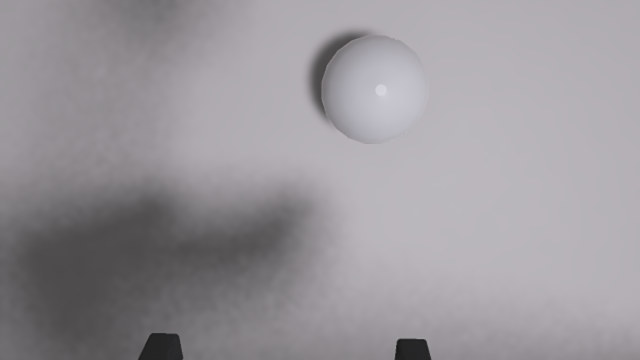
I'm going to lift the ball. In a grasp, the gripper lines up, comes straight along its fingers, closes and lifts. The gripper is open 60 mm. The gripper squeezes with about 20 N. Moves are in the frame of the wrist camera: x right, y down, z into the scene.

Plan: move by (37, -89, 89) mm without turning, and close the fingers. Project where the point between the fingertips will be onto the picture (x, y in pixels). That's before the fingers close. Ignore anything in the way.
(377, 94)

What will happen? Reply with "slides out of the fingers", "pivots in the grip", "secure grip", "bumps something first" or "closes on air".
secure grip

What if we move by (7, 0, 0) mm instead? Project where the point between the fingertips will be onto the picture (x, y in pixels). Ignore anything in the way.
(311, 348)

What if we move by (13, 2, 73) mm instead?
(329, 287)
